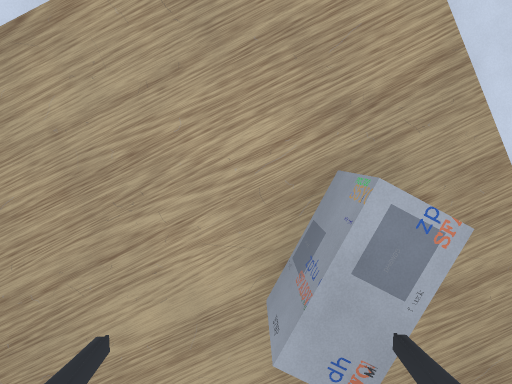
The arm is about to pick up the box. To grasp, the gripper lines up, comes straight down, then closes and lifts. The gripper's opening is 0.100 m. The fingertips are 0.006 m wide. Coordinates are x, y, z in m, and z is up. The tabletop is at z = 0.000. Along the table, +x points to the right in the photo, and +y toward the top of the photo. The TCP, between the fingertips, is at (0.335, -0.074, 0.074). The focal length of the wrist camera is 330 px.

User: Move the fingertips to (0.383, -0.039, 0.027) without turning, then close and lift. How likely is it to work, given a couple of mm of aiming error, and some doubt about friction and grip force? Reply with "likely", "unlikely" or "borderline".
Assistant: likely

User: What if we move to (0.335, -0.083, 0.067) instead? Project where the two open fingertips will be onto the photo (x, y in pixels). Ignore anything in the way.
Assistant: (118, 353) and (383, 351)

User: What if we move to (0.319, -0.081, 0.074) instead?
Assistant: (64, 362) and (345, 360)

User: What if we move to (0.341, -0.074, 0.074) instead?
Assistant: (126, 343) and (408, 341)

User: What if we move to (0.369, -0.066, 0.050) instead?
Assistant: (213, 291) and (448, 290)

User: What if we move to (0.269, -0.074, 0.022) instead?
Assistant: (23, 285) and (220, 284)
